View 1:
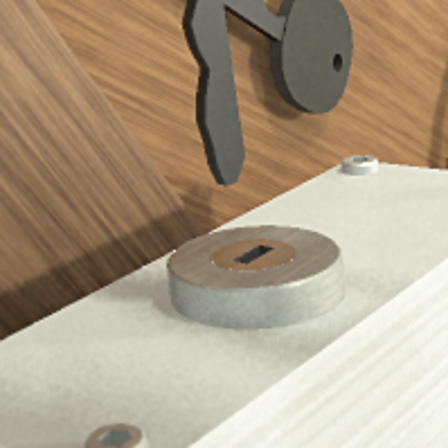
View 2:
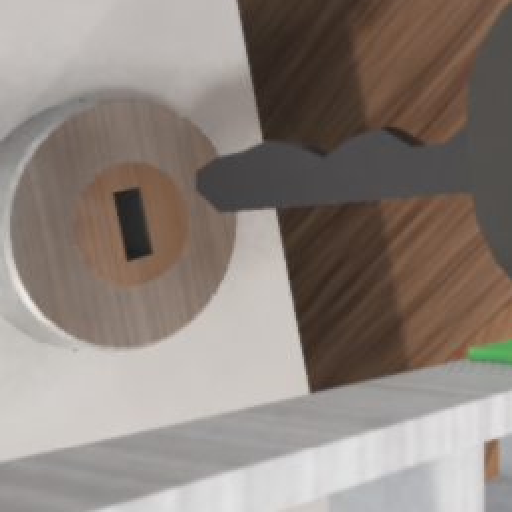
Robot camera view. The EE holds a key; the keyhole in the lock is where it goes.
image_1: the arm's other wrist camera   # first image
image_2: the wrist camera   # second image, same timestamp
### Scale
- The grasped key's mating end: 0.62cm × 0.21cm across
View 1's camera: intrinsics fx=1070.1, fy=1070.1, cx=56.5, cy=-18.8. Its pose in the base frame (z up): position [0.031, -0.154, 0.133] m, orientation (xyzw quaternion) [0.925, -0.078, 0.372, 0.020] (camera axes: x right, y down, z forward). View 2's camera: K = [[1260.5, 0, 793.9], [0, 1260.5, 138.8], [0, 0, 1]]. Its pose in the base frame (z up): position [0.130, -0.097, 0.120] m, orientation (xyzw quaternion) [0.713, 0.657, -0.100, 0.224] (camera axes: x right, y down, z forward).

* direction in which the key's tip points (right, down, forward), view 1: [0.16, 0.98, 0.13]
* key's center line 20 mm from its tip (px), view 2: (361, 165)
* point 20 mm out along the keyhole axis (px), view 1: (237, 118)
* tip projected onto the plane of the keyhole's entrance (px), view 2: (124, 183)
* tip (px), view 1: (226, 182)
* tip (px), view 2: (206, 181)
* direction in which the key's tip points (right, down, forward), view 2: [-0.88, 0.08, 0.46]
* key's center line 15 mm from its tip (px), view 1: (211, 79)
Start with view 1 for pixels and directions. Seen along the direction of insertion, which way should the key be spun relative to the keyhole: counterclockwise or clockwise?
It should be spun counterclockwise.
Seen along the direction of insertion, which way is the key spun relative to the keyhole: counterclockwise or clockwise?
It's spun clockwise.
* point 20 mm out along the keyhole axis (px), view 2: (276, 222)
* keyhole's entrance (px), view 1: (253, 254)
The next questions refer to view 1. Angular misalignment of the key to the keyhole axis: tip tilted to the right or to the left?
right
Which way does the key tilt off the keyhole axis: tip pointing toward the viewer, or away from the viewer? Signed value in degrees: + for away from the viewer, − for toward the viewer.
2
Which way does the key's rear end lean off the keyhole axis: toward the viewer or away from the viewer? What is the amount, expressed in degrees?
2° toward
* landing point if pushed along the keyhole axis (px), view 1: (236, 264)
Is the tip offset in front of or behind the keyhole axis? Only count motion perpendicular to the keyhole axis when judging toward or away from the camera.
in front
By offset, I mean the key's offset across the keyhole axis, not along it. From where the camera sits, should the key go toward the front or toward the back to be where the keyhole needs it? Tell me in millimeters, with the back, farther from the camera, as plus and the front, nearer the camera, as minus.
+3.2 mm
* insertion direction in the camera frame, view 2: [-0.89, 0.04, 0.45]
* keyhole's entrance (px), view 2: (132, 223)
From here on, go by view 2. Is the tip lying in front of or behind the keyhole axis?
in front
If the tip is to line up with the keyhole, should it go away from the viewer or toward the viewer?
away
